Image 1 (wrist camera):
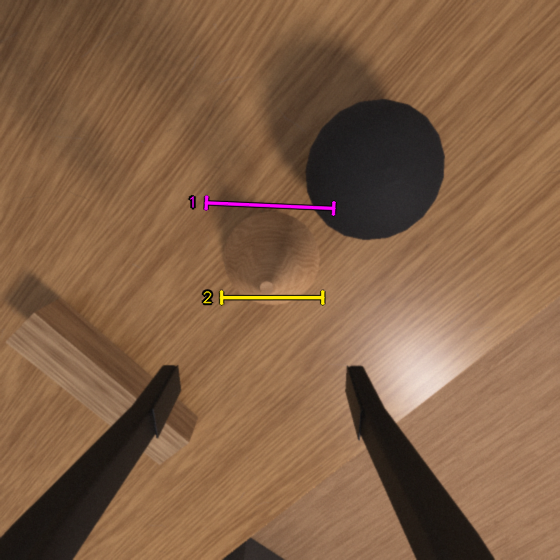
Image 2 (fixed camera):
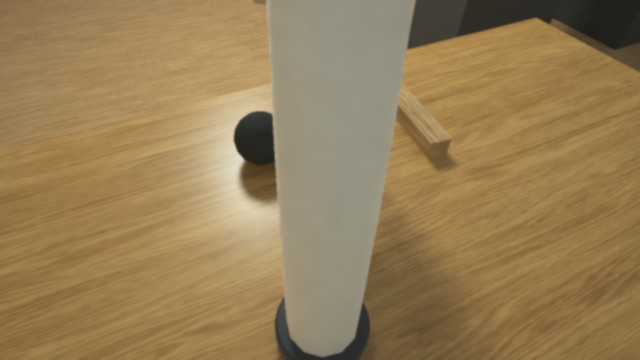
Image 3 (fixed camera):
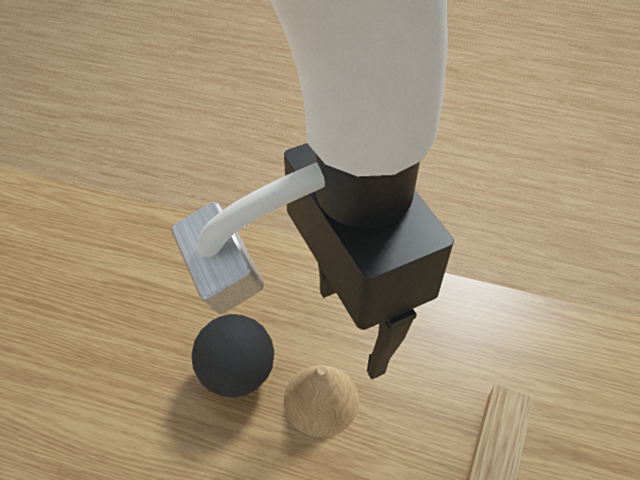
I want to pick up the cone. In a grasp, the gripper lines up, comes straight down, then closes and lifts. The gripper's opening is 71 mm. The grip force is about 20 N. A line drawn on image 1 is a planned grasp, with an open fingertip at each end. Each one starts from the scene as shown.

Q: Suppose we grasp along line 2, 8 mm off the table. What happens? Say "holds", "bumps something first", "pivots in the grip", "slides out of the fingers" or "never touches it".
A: slides out of the fingers

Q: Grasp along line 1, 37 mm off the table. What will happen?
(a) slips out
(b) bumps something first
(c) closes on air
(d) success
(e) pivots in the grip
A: b
